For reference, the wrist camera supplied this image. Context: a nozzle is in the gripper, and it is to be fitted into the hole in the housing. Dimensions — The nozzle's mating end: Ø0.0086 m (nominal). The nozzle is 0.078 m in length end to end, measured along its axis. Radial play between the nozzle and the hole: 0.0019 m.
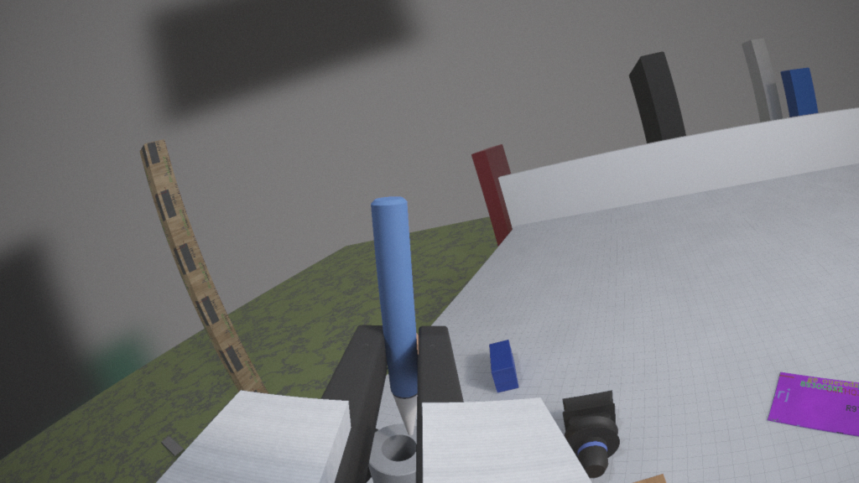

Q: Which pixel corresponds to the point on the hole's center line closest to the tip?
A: x=396, y=434

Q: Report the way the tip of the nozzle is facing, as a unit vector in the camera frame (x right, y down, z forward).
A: [0.05, 0.97, 0.25]

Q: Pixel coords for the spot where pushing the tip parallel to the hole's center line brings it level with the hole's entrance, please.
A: x=412, y=446

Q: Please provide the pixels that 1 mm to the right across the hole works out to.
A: 2.9

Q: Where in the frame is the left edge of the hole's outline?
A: x=381, y=449

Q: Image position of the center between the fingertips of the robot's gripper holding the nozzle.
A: x=402, y=348

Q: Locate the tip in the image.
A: x=410, y=433

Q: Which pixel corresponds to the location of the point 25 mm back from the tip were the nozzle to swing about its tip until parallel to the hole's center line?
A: x=403, y=380

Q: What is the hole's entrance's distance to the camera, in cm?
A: 13.5 cm

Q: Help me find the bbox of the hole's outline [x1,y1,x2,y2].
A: [381, 434, 416, 461]

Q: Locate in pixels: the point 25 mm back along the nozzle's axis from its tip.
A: x=404, y=375

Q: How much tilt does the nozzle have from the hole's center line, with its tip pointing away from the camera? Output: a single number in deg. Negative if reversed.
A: -5.7

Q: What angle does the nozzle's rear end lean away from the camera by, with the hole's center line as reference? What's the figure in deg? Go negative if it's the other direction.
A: 5.7

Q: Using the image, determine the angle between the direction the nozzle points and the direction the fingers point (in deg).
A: 81.0

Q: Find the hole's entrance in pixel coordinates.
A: x=399, y=447

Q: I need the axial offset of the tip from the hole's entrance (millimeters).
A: 7
